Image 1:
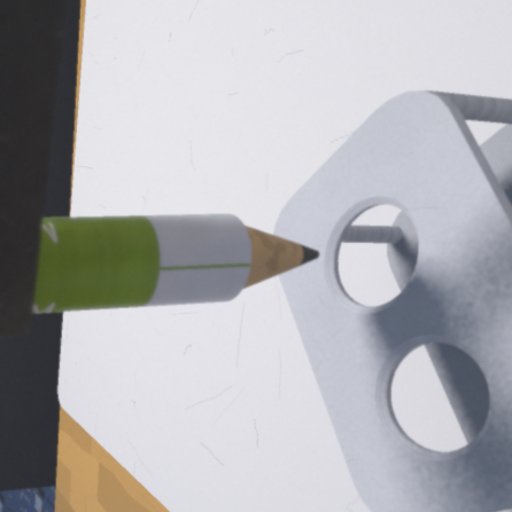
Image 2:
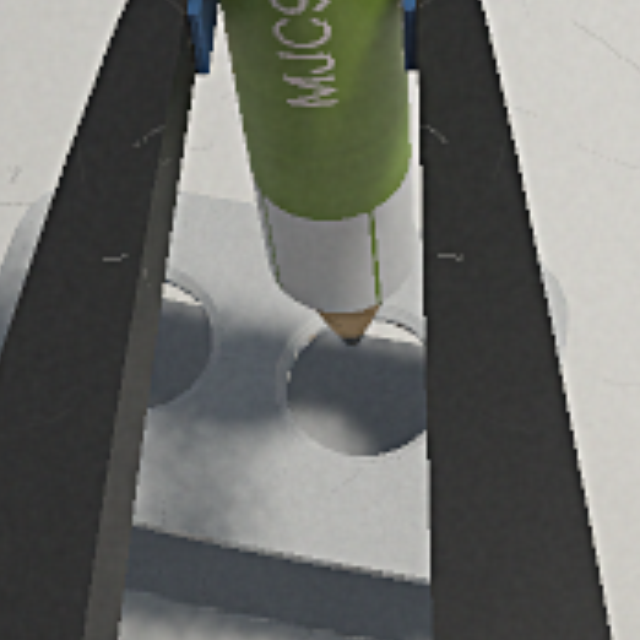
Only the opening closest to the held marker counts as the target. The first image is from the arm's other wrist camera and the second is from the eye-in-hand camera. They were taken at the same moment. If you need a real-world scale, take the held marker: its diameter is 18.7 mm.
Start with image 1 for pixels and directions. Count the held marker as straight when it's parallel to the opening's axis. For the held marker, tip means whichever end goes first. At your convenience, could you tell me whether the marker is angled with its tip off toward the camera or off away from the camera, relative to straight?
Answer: Toward
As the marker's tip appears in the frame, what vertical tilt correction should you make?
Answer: Tip tilted down
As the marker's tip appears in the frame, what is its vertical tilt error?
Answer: Tip tilted up
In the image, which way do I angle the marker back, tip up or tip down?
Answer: Tip down
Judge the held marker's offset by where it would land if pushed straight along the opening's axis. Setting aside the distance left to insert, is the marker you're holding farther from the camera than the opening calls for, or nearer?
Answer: Nearer
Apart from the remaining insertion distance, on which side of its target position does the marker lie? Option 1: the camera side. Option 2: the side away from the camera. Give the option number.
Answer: 1
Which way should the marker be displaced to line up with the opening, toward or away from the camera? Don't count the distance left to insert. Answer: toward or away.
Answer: away
